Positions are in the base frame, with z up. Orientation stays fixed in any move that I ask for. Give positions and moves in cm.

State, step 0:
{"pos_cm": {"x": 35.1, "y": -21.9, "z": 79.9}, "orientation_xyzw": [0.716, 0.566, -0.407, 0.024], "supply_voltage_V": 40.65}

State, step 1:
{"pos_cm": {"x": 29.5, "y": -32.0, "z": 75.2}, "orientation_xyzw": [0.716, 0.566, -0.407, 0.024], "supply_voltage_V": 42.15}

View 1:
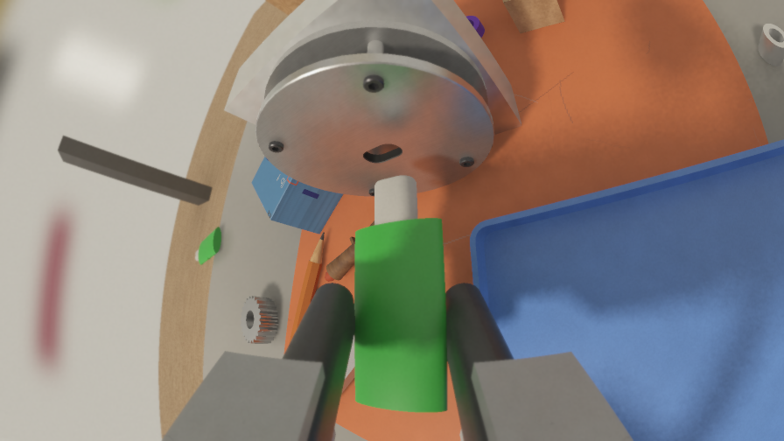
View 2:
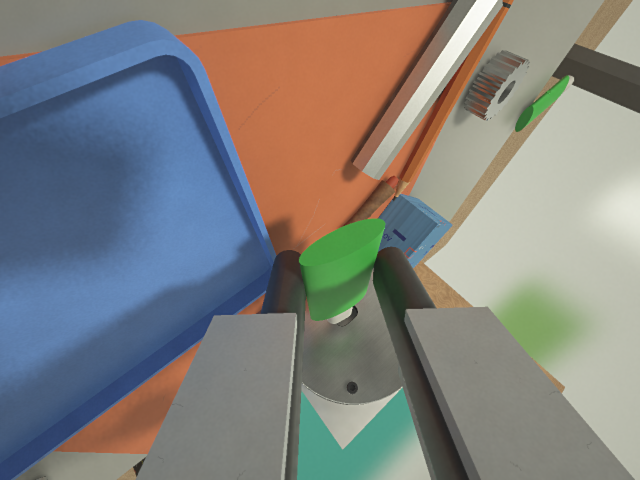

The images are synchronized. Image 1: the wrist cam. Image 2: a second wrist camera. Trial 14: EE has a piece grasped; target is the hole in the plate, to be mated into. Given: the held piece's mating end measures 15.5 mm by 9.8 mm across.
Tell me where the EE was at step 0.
{"x": 35.1, "y": -21.9, "z": 79.9}
